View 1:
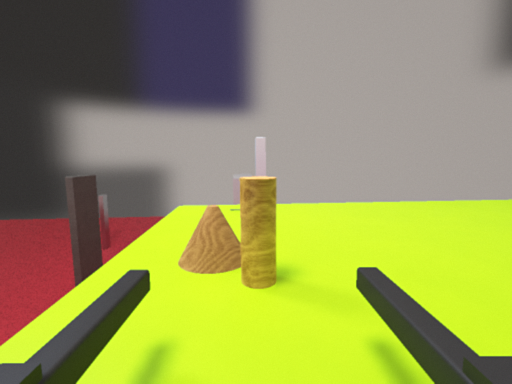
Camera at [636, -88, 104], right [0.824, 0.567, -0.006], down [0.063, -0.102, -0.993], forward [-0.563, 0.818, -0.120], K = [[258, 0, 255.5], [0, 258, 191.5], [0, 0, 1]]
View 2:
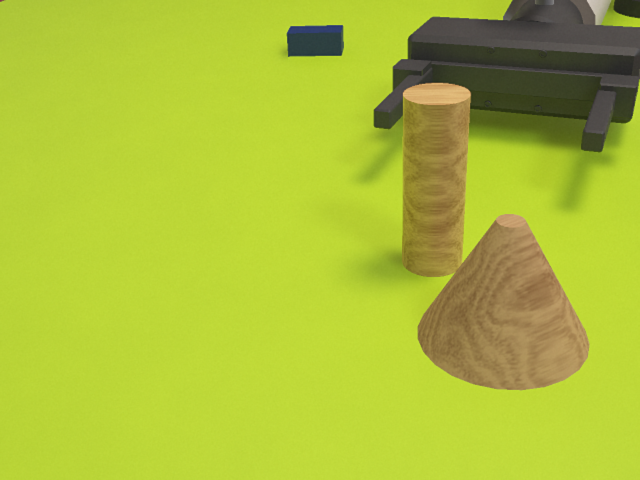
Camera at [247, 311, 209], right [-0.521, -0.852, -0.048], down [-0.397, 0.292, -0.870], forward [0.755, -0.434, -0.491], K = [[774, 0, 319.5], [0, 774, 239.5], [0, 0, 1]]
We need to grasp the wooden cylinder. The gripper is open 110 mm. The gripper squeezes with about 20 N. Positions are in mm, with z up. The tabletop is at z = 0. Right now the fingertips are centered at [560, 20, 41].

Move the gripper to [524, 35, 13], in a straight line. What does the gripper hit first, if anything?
The table
